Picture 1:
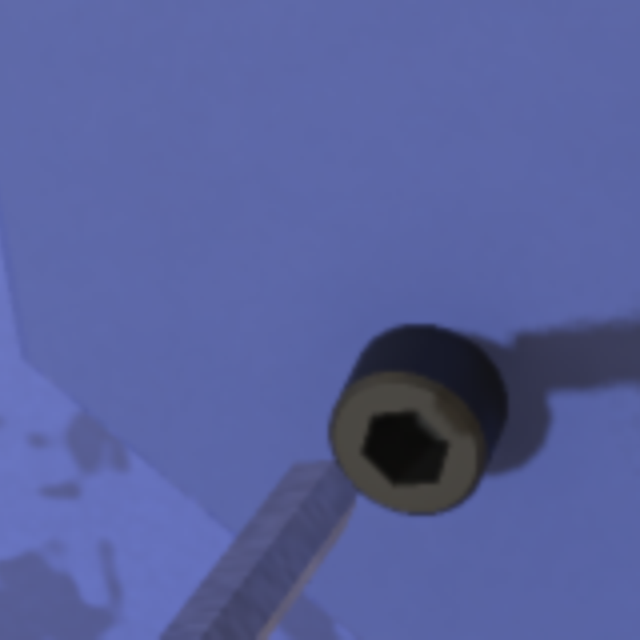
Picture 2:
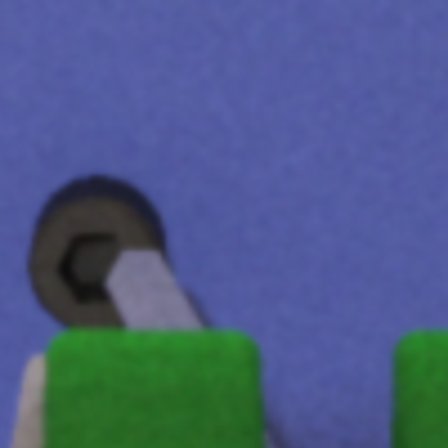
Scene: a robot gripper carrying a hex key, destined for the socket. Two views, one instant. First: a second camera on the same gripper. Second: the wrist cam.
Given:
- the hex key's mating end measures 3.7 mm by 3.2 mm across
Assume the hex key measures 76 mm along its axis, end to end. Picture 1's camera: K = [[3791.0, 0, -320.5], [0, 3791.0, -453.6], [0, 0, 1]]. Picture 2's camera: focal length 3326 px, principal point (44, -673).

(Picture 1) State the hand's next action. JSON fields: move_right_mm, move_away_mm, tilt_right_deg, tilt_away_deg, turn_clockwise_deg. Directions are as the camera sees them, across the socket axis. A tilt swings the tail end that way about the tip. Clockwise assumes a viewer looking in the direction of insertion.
{"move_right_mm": 2.5, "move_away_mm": 2.6, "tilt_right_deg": 4, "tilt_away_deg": 8, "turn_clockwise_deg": -3}
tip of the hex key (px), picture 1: (321, 493)
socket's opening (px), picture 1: (405, 448)
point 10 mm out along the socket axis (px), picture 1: (355, 555)
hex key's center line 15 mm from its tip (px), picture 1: (228, 619)
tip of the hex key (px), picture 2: (139, 280)
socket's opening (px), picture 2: (95, 268)
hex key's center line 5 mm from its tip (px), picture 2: (151, 302)
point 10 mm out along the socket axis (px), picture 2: (88, 320)
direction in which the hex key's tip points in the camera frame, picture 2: [-0.09, 0.07, 0.99]
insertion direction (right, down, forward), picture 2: [0.05, 0.00, 1.00]
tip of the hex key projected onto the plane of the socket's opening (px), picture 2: (144, 227)
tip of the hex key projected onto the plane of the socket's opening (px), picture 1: (376, 382)
